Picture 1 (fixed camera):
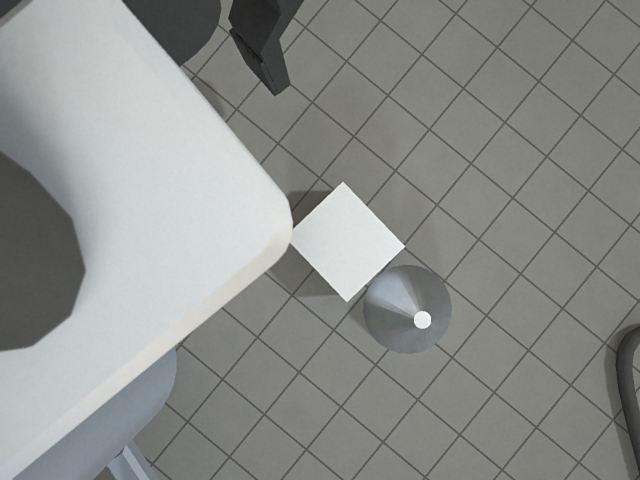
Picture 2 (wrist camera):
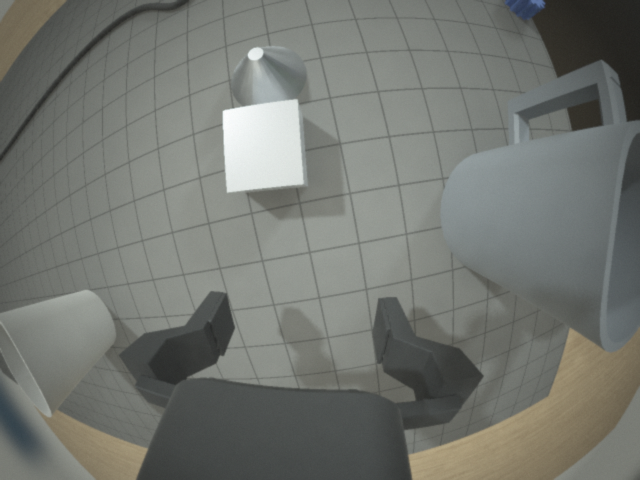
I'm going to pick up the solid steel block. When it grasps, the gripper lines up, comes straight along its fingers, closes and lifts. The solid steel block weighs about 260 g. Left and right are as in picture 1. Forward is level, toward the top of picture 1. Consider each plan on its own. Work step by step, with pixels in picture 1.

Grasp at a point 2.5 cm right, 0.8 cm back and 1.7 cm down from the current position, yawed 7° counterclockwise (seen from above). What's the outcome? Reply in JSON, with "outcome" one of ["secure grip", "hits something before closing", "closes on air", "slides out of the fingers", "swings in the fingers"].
Open fingertips: (214, 209) and (314, 108)
Their height above the table: 1.6 cm
Way in: clear.
Between the pads: nothing. They close 2.3 cm to the side of it.
Answer: {"outcome": "closes on air"}

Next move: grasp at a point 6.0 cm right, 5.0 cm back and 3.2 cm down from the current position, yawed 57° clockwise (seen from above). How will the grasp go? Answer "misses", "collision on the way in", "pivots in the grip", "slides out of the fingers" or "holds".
Open fingertips: (277, 229) and (401, 271)
Their height above the table: 0.1 cm
Way in: a finger hits the solid steel cone at (420, 293).
Answer: collision on the way in
